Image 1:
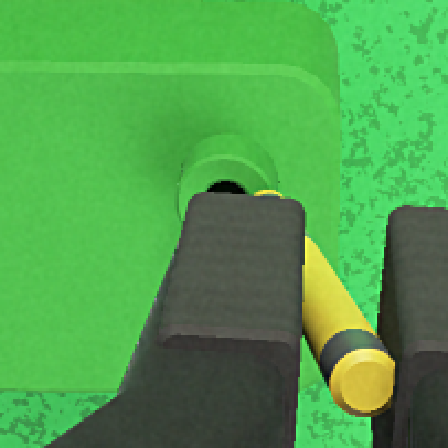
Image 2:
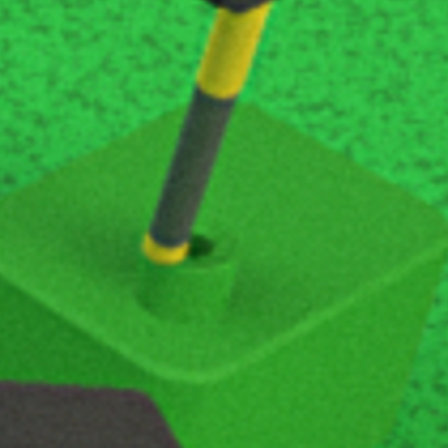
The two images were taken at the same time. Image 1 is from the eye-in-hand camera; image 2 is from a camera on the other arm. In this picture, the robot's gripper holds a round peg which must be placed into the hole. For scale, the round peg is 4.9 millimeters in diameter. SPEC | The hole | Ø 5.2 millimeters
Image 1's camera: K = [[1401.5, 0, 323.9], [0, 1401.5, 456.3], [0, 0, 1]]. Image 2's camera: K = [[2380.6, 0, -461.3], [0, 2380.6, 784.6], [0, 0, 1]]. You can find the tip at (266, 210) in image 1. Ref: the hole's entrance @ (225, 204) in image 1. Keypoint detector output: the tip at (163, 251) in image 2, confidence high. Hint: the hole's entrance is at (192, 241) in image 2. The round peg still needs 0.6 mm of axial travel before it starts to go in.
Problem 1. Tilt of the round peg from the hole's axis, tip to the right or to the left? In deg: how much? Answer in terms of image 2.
left, 5°
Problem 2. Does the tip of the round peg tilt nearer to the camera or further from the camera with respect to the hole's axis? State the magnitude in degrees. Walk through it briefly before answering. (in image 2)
If it were straight, the round peg would be seen about 56° from end-on
It's seen about 43° from end-on
Its tail end leans 56 - 43 = 13° nearer to the camera, so its tip points further from the camera
So: further, 13°
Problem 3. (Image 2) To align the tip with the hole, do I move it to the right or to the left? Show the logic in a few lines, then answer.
Tip at (163, 251), hole at (192, 241)
Gap along the axis ≈ 0.6 mm
Pushed straight in, it lands at (162, 255)
Its miss has a component of 26.4 px to the left
Scale that way ≈ 8.72 px/mm
Offset = 26.4 / 8.72 = 3.0 mm
So: right
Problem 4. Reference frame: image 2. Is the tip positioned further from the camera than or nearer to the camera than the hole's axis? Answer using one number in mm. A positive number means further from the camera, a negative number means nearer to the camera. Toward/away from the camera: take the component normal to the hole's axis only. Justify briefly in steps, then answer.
Image 2: tip at (163, 251), hole at (192, 241)
Image 1: tip at (266, 210), hole at (225, 204)
Let g be the gap along the axis, d the offset away from image 2's camera, and s the offset to the right in image 2
s ≈ -3.0 mm
In image 2 it looks -1.5 mm out along the axis: 0.83 g + 0.56 d = -1.5
In image 1 it looks 4.6 mm across the axis (right is positive): -0.7 d - 0.72 s = 4.6
Solving: g = 0.5 mm, d = -3.5 mm
So: -3.5
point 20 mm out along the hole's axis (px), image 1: (213, 276)
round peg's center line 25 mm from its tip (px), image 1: (292, 255)
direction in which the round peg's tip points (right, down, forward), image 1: [-0.14, -0.34, 0.93]
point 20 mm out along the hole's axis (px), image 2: (225, 91)
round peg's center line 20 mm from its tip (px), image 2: (203, 128)
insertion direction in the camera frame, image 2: [0.02, 0.67, 0.74]
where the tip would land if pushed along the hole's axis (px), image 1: (267, 208)
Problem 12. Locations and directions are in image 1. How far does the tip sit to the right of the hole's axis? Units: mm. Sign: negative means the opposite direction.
4.6
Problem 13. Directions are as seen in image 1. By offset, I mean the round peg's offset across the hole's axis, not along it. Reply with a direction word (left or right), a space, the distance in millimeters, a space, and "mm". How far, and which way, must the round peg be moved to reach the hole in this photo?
left 4.6 mm
